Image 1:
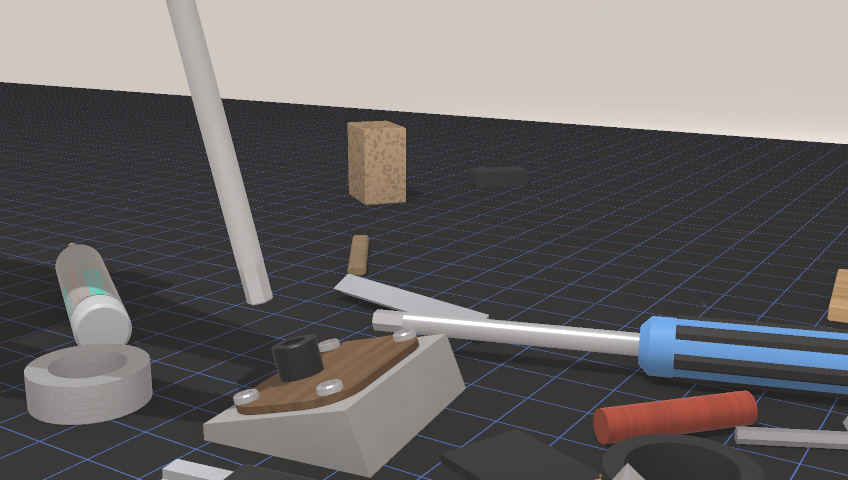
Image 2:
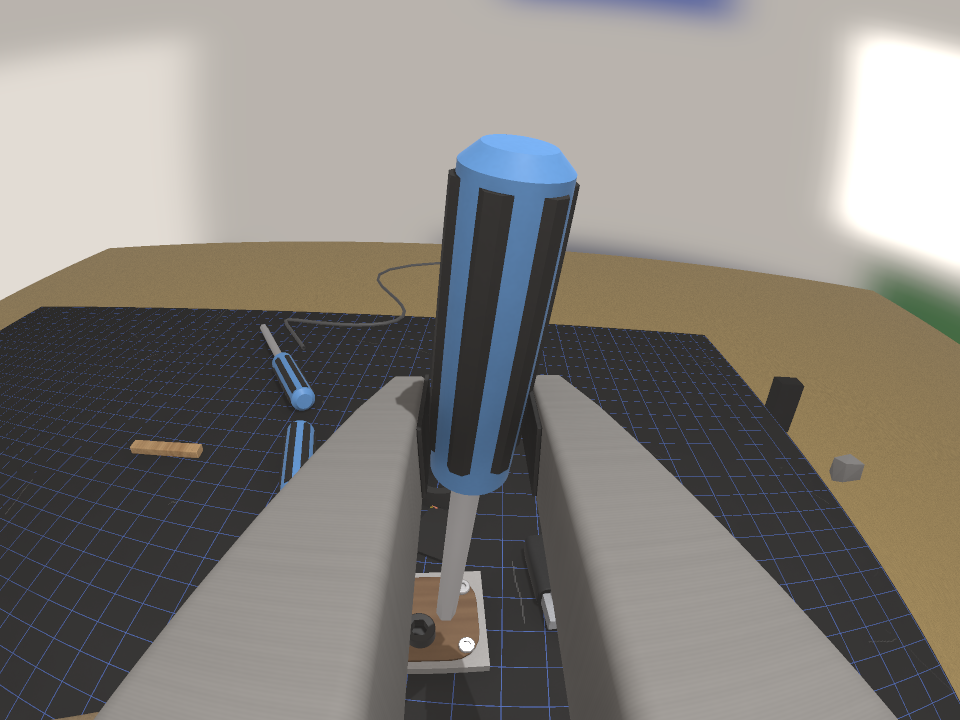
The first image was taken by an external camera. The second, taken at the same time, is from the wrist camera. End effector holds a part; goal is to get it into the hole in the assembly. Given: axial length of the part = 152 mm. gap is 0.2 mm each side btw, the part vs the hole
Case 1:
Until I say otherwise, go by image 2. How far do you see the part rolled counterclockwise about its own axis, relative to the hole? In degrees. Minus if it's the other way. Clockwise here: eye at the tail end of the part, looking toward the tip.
-4
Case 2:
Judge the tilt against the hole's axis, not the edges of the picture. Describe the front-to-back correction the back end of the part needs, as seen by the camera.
Leaning toward the camera
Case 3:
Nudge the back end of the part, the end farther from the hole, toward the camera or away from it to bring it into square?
Toward the camera
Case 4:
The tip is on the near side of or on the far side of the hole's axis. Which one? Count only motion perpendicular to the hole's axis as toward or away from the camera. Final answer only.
far side
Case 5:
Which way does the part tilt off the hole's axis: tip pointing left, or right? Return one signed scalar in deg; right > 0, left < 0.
-3
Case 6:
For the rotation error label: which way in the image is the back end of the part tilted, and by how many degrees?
Right, 3°
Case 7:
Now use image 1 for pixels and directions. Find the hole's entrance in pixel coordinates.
(293, 341)
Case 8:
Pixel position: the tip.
(260, 301)
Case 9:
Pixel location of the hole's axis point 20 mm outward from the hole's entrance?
(273, 269)
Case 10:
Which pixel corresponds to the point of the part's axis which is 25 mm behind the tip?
(235, 207)
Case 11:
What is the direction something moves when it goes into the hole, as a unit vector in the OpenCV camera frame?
[0.24, 0.96, 0.12]
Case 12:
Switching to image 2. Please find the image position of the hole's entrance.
(419, 627)
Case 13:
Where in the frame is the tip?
(445, 613)
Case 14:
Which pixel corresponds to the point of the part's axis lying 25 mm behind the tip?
(450, 583)
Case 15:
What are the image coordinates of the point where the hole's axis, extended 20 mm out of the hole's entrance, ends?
(417, 609)
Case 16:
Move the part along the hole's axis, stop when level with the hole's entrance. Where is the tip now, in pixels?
(445, 625)
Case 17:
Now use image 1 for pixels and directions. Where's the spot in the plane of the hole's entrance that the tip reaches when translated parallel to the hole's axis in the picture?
(274, 353)
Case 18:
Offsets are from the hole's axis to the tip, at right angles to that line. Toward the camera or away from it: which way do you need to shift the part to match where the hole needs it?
Away
